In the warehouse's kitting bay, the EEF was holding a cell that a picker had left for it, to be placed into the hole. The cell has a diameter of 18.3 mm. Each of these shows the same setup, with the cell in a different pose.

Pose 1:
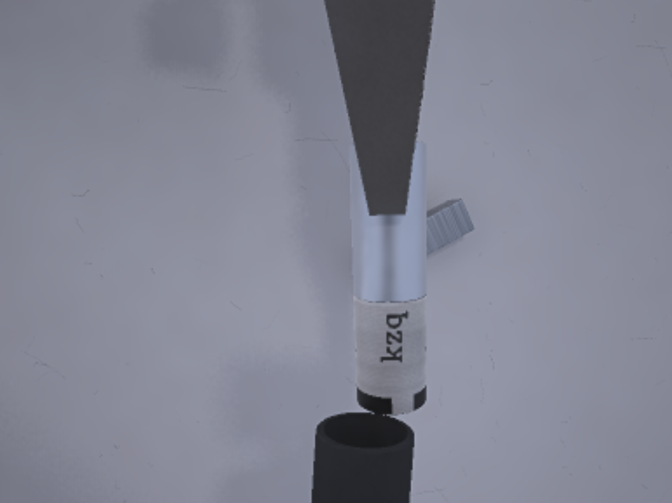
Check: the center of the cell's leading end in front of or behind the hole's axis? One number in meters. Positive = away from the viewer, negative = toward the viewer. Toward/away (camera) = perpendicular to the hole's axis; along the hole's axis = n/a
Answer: 0.0146
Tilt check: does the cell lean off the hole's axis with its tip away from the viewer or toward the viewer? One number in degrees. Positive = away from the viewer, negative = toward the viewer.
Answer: 7.9

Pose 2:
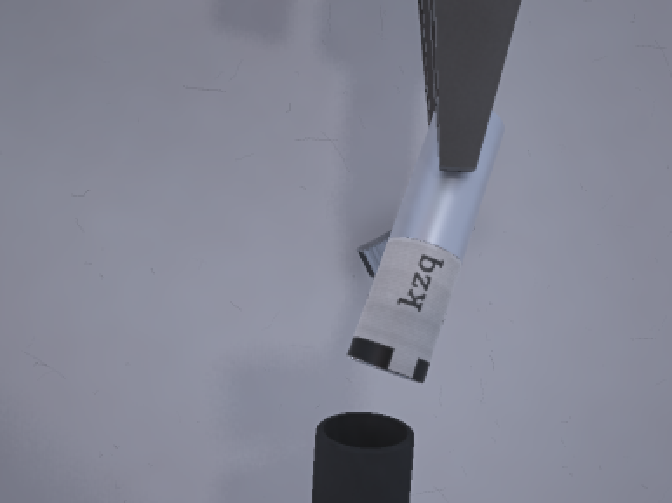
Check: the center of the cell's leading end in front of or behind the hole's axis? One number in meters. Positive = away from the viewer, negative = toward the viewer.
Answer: -0.0033
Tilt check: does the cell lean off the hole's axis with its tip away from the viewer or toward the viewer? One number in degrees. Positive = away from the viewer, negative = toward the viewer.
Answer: -16.2

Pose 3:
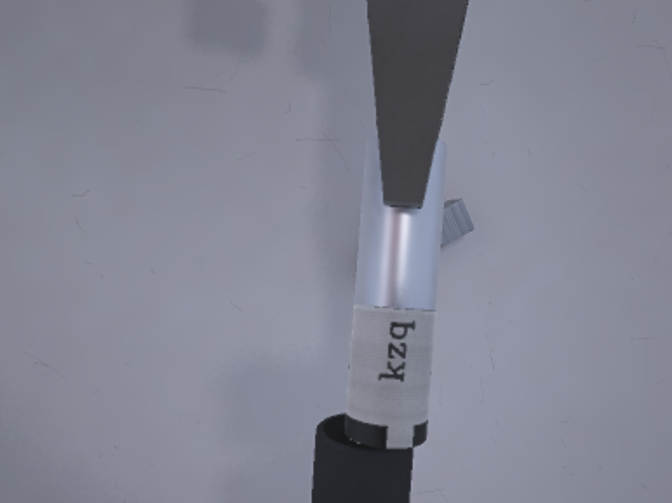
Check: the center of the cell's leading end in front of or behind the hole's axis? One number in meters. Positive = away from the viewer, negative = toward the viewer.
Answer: -0.0053
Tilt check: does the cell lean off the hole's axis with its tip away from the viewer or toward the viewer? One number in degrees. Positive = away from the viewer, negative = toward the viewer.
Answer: -5.2

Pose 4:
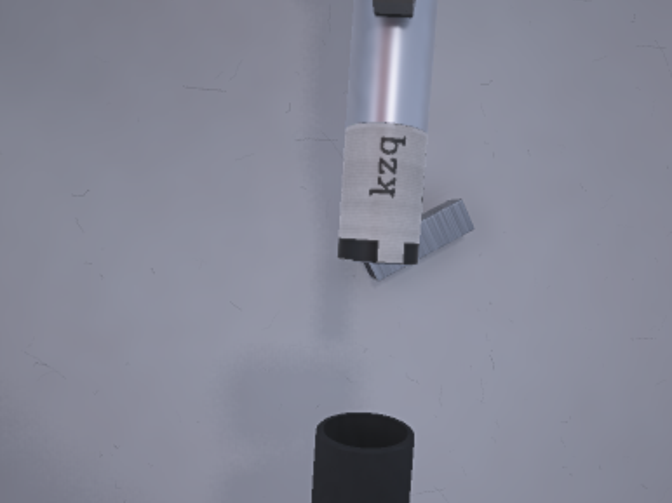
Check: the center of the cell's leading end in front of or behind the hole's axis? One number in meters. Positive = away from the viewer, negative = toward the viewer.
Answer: 0.0000
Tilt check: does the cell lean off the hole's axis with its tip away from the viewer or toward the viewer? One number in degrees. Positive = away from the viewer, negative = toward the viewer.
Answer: 0.0
